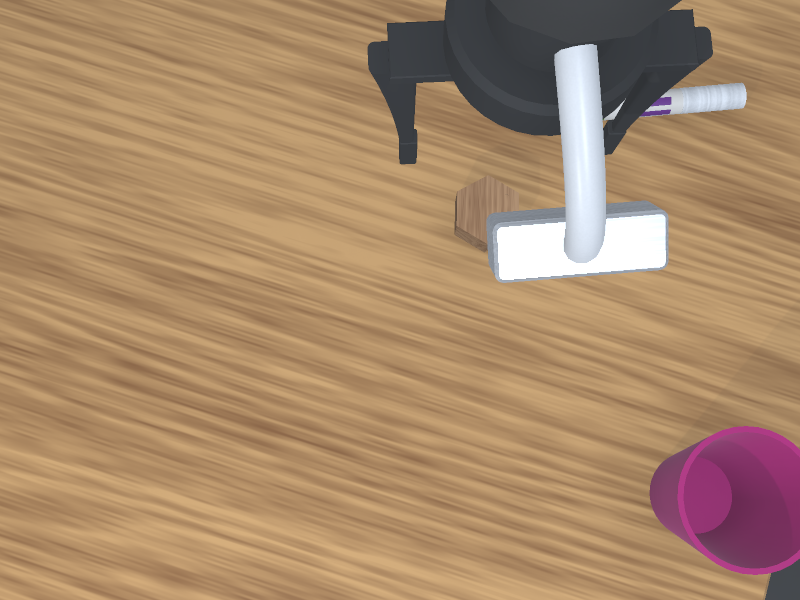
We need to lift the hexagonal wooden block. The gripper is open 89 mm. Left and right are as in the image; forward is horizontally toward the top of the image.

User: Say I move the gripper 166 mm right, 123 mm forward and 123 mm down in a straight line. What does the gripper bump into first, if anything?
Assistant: Nothing
